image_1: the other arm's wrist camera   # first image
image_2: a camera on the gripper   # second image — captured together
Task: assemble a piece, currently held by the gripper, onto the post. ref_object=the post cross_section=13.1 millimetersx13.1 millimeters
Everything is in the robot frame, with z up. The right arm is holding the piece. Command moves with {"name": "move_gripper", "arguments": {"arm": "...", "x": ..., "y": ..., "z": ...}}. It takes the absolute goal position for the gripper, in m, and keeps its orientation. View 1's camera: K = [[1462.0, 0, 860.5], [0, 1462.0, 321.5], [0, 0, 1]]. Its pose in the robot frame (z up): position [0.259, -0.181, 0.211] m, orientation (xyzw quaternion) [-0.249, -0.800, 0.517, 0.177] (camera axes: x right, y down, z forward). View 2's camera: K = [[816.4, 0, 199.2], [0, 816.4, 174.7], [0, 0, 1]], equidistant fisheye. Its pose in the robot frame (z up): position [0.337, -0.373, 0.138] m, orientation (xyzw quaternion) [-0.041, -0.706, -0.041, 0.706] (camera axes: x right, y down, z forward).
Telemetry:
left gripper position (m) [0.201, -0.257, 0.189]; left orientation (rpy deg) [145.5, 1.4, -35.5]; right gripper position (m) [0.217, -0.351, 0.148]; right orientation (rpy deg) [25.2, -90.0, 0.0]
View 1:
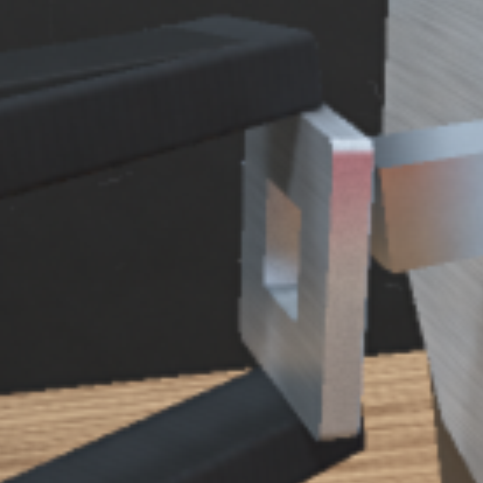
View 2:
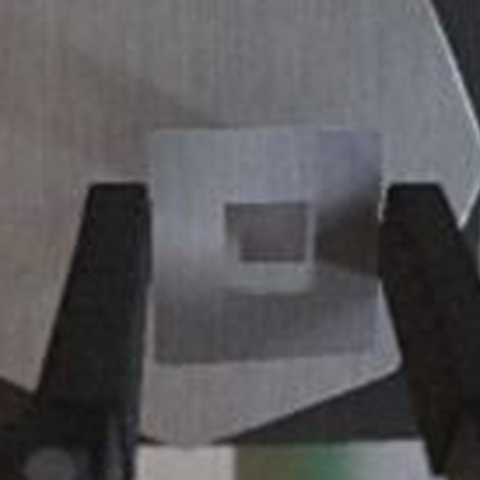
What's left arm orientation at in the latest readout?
[145.5, 1.4, -35.5]
